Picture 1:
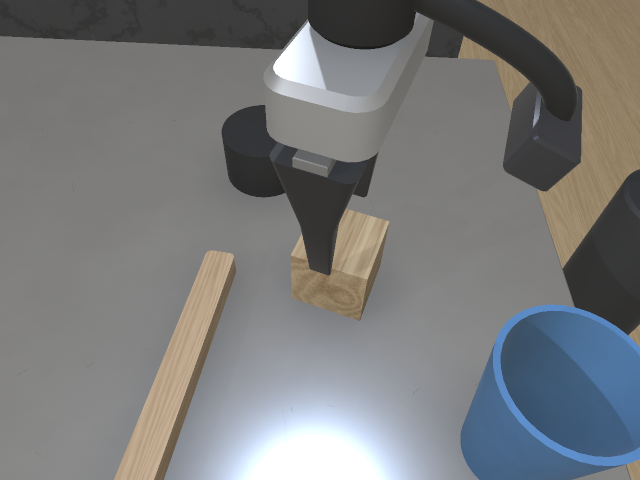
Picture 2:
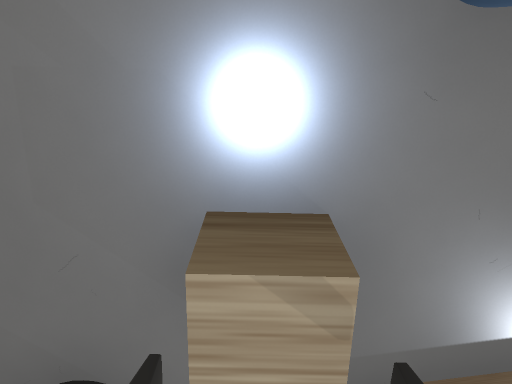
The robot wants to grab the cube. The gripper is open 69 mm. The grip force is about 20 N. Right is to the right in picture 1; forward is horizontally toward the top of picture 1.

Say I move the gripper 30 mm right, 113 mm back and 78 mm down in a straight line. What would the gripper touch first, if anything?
The cube
